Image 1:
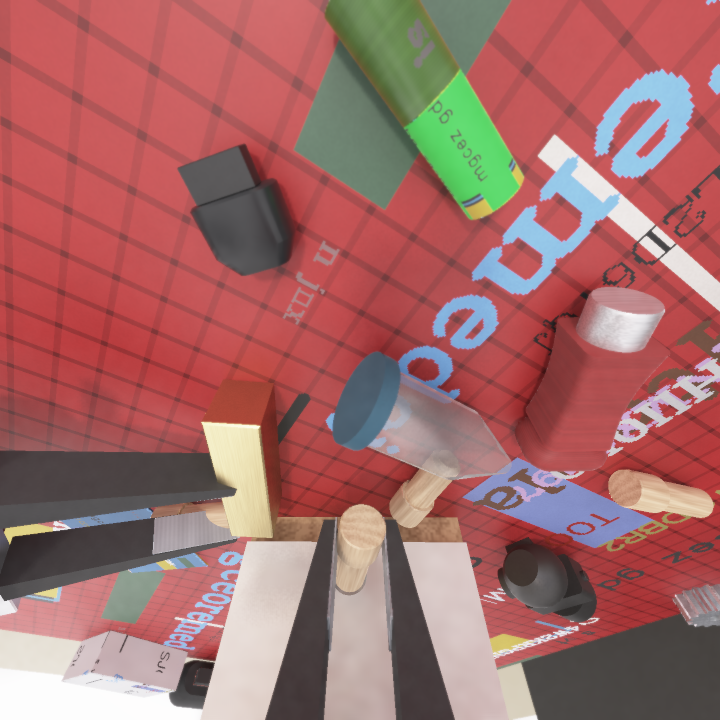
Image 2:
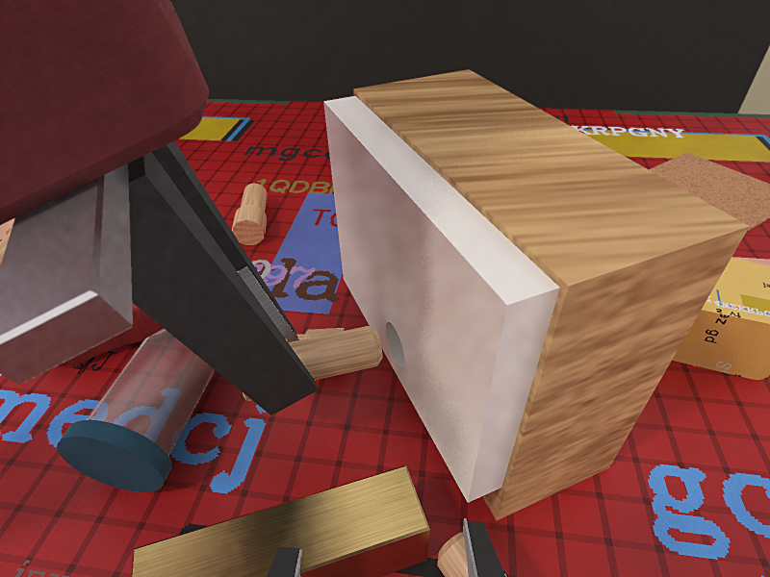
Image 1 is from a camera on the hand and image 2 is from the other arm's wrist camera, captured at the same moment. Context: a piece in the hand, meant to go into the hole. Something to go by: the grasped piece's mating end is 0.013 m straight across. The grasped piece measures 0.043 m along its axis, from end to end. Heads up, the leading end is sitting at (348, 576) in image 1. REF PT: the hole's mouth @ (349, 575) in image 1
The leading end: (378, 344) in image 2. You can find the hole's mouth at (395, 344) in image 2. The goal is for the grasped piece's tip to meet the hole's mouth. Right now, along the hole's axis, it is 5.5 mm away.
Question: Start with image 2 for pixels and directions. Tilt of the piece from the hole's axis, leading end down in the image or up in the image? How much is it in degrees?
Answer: Down, 6°
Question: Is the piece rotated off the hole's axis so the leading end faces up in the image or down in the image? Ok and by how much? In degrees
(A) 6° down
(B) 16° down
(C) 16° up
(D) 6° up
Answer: A
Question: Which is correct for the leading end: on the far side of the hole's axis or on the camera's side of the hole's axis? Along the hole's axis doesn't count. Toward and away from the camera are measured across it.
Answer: Camera's side
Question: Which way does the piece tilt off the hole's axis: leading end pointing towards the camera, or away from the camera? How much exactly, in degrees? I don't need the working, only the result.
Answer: Towards, 5°
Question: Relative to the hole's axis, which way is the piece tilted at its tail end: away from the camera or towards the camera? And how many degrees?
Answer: Away, 5°
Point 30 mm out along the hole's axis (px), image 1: (348, 542)
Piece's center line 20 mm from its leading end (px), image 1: (354, 554)
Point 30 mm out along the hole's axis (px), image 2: (305, 374)
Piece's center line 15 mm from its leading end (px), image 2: (332, 354)
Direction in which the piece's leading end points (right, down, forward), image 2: [0.97, -0.19, 0.17]
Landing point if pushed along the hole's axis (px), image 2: (395, 339)
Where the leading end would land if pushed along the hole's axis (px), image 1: (349, 582)
